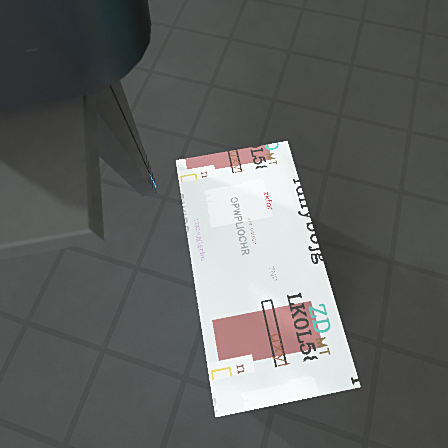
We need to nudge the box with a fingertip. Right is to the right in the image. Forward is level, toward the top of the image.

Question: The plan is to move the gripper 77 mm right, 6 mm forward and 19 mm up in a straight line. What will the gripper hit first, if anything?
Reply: The box
